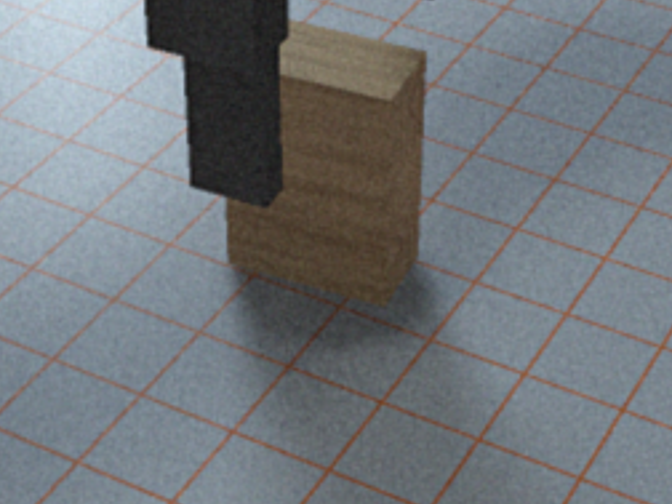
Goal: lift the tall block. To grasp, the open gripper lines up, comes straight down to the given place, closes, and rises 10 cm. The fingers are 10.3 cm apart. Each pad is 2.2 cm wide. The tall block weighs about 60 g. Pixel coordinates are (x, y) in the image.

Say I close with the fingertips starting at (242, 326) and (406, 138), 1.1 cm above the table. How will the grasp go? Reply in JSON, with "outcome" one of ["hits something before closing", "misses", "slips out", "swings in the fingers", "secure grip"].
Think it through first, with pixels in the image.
Way in: clear.
The fingers overlap it by 6.1 cm from their tips.
Width at the pads: 2.7 cm
Once gripped, the pads press on it head-on.
Weight: about 60 g
Center of mass: (323, 161), 0.1 cm horizontally from the middle of where it's gripped
The pads can hold that.
Answer: {"outcome": "secure grip"}
